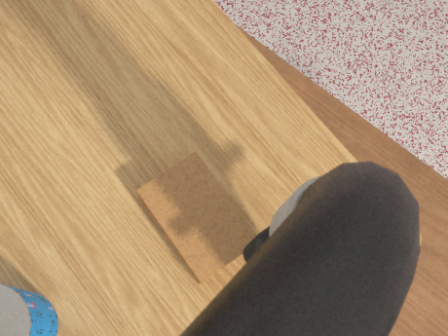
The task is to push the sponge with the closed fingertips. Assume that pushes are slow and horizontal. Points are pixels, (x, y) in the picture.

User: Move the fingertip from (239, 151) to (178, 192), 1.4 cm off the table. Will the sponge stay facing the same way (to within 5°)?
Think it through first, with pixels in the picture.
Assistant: In the picture, it goes mostly left.
The center of mass is at (197, 218).
The push's line passes above the center of mass.
Pushing left, above the center of mass, turns it counterclockwise.
Answer: No
